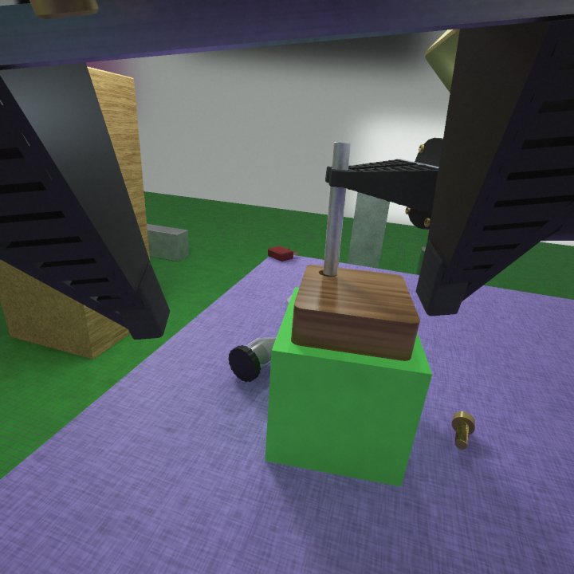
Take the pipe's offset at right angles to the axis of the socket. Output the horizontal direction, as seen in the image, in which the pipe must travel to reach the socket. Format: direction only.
left
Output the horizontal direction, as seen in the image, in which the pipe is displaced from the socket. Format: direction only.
right
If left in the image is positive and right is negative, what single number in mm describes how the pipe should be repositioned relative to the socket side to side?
+1.6 mm
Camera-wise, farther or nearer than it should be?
Nearer
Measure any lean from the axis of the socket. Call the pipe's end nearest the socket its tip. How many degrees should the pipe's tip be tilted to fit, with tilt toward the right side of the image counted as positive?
-2°
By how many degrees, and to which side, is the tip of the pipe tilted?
2° to the right
